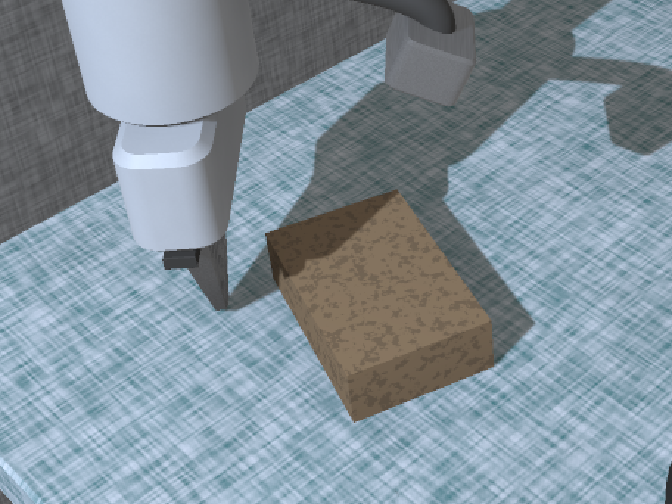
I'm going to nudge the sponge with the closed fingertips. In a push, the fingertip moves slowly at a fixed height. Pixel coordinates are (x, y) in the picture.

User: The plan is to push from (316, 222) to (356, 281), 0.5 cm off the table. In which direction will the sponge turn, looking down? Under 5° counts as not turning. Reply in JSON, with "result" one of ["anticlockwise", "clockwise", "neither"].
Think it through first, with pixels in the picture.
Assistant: In the picture, it goes mostly down.
The center of mass is at (376, 298). Projected to the push's height, it's at (378, 313).
The push's line passes through the center of mass.
Pushing down, through the center of mass, slides it with almost no turn.
Answer: {"result": "neither"}
